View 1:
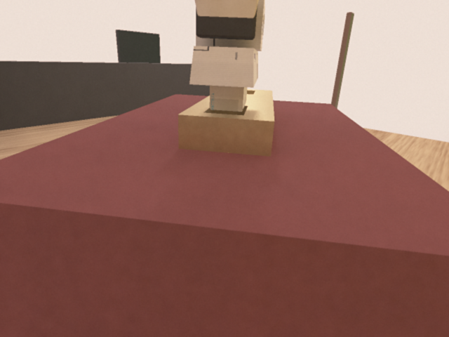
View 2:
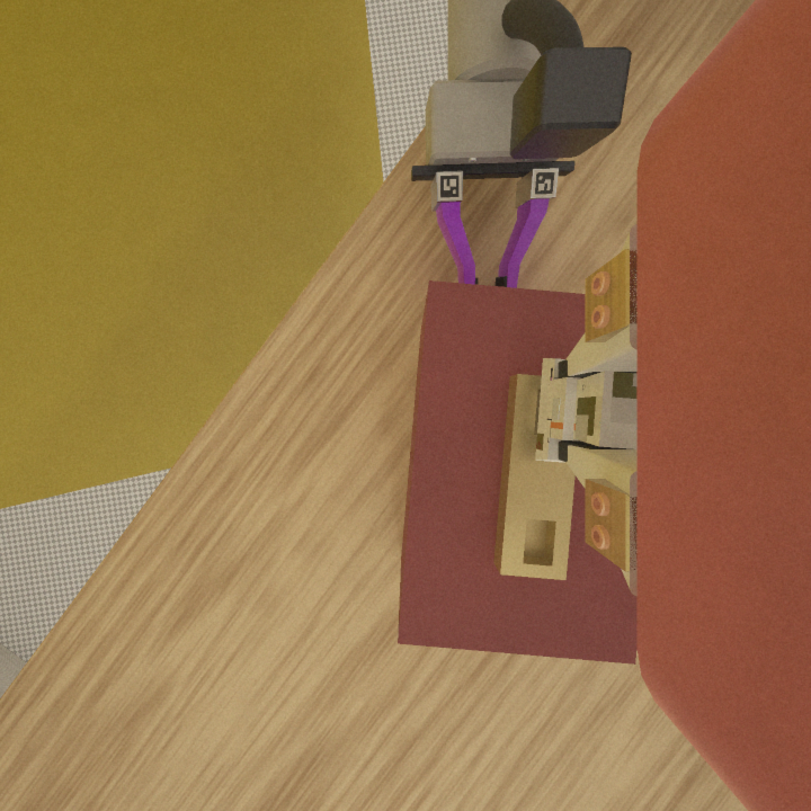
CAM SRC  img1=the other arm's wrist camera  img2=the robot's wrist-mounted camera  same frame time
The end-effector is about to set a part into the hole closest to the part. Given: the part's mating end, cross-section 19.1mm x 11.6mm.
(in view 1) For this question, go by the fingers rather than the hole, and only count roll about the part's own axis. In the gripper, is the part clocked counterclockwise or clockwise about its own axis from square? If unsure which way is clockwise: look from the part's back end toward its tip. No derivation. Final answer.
clockwise
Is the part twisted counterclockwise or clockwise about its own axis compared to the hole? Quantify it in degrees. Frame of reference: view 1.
counterclockwise, 1°
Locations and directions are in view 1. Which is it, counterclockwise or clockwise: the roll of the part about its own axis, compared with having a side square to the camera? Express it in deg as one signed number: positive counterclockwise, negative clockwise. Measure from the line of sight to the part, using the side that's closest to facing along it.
-7
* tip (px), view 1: (229, 106)
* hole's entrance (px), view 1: (227, 108)
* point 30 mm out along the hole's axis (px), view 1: (231, 21)
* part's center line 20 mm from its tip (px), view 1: (231, 49)
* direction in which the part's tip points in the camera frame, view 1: [-0.04, 0.93, 0.36]
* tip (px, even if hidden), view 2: (550, 410)
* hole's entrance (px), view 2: (550, 412)
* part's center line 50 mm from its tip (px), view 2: (619, 410)
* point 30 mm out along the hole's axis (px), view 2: (585, 413)
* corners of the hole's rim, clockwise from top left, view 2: (538, 389), (567, 391), (563, 436), (534, 434)
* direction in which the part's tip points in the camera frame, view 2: [0.00, 0.00, 1.00]
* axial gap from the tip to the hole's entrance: 1 mm
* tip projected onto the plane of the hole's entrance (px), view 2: (549, 410)
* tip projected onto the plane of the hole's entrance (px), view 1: (229, 109)
